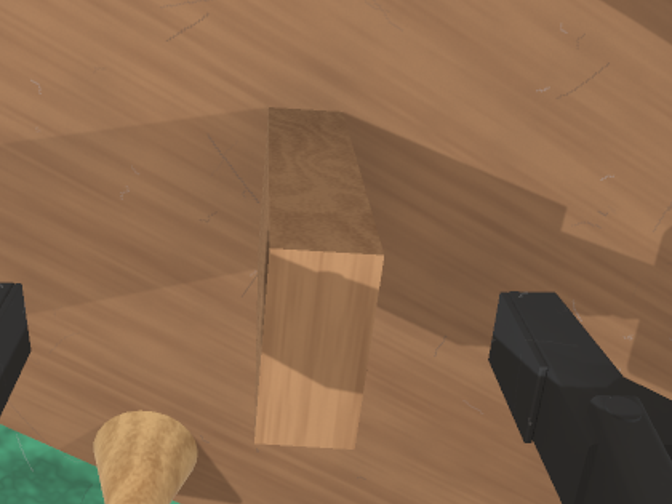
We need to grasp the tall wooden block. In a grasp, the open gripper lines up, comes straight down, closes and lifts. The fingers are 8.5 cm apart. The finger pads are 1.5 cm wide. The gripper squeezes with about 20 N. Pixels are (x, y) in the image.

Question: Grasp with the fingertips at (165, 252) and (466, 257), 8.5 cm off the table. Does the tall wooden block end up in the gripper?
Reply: Yes.
